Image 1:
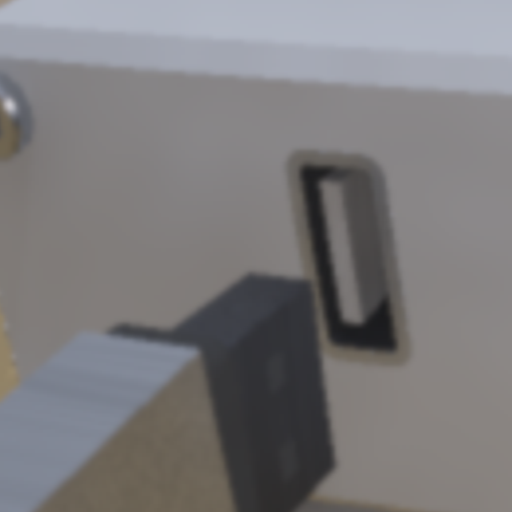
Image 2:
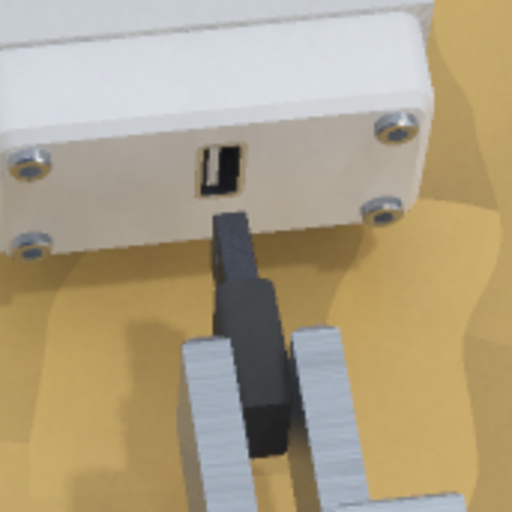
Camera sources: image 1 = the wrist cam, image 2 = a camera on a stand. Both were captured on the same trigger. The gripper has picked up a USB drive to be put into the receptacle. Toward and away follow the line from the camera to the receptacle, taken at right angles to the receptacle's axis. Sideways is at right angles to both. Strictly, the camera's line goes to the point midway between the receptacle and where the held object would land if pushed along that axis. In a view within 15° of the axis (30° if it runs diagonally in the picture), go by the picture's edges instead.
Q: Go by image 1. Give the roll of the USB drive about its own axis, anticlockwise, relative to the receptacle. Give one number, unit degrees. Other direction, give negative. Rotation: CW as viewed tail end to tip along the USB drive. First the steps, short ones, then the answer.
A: Across its tip, its midline runs from (280, 274) to (306, 463)
Matched to the receptacle, that would run from (280, 274) to (306, 464)
So it's rolled about 0°
Answer: 0

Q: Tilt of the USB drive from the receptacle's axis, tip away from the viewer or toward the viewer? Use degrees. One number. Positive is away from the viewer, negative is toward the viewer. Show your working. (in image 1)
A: Tip at (292, 371)
10 mm back along its center line: (210, 443)
If it were straight, that would be at (213, 461)
The difference has a component of 10.2 px toward the viewer
At about 12.49 px/mm, that's 10.2 / 12.49 = 0.8 mm
Its tail end leans asin(0.8 / 10) = 5° that way, so its tip points away from the viewer
Answer: 5

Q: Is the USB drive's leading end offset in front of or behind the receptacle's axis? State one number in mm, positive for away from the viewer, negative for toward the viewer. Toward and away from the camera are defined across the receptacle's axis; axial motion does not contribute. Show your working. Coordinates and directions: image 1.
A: Image 1: tip at (292, 371), receptacle at (348, 260)
Image 2: tip at (228, 237), receptacle at (220, 171)
Let g be the gap along the axis, d the offset away from image 1's camera, and s the offset downward in image 1
s ≈ 2.1 mm
In image 1 it looks 7.1 mm out along the axis: 0.62 g + 0.79 d - 0.01 s = 7.1
In image 2 it looks -0.4 mm across the axis (right is positive): -0.8 d + 0.6 s = -0.4
Solving: g = 8.8 mm, d = 2.1 mm
Answer: 2.1

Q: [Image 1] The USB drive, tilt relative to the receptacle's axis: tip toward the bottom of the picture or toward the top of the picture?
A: down
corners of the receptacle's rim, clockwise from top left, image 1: (297, 162), (370, 168), (399, 354), (329, 346)
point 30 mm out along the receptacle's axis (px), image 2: (252, 366)
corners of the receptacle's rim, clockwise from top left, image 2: (203, 148), (241, 145), (237, 192), (200, 196)
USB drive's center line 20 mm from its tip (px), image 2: (251, 360)
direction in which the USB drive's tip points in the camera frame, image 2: [-0.14, -0.82, 0.55]
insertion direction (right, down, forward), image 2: [-0.13, -0.88, 0.46]
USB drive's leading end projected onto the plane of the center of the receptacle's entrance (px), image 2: (219, 182)
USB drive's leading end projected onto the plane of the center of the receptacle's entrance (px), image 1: (354, 302)

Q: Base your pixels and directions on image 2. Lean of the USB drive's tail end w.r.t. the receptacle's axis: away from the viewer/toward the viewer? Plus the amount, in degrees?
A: 6° toward

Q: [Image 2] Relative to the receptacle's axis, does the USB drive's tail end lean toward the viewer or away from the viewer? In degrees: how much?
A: 6° toward
